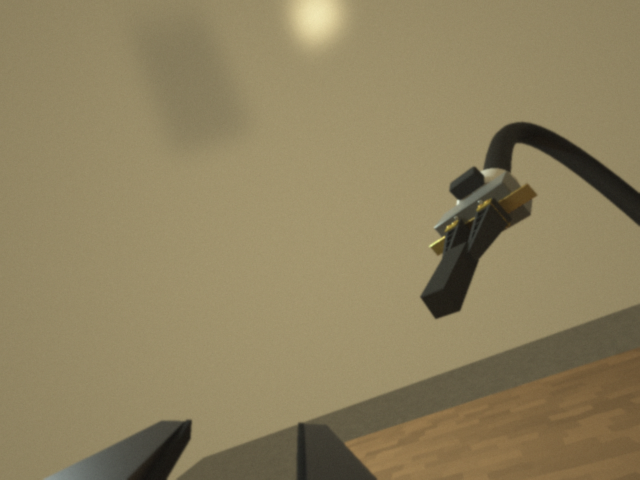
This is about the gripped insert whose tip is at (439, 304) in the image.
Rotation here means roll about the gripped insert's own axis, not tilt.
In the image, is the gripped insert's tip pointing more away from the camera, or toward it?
Toward
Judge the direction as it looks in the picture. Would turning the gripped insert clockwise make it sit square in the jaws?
No
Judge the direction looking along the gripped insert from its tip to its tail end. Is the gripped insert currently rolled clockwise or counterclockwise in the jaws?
Clockwise
